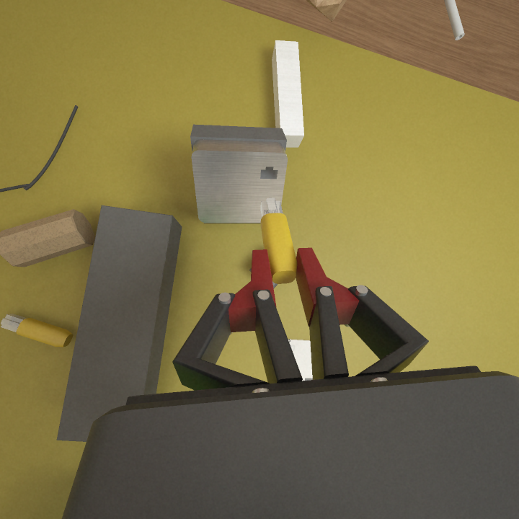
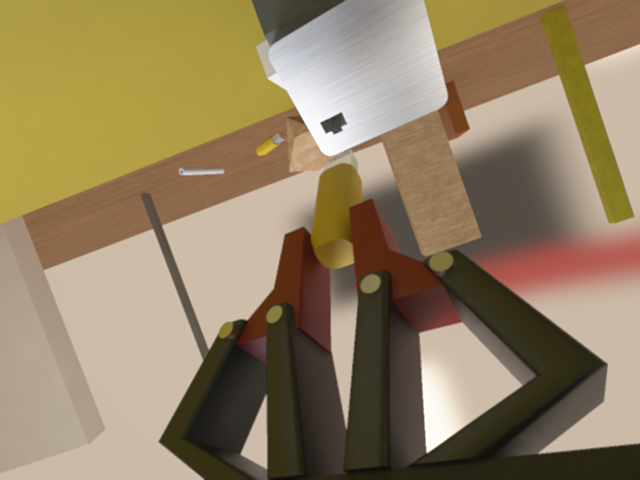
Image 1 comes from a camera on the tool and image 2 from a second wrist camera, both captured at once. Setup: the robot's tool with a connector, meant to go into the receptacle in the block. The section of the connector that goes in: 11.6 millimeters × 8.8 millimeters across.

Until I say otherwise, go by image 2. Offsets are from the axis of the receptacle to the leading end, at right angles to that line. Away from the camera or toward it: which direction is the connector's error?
Toward the camera.
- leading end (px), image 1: (270, 205)
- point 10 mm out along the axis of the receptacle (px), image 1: (270, 181)
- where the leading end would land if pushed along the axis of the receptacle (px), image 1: (263, 175)
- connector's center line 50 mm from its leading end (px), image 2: (337, 243)
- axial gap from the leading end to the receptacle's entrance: 37.3 mm
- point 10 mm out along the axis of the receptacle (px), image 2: (333, 133)
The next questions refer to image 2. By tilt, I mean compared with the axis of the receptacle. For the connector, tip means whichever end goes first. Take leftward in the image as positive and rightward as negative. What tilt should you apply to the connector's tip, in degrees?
3°
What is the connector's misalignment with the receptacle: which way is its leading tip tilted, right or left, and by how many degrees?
Right, 3 degrees
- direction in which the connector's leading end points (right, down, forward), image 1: [-0.11, -0.76, 0.64]
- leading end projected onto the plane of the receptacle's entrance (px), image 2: (339, 119)
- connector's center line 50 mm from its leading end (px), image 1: (282, 269)
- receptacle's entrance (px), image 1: (268, 174)
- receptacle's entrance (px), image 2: (333, 123)
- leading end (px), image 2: (341, 161)
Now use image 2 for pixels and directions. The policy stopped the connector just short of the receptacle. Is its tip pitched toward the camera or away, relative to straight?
Its tip is pitched away from the camera.
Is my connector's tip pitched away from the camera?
Yes.
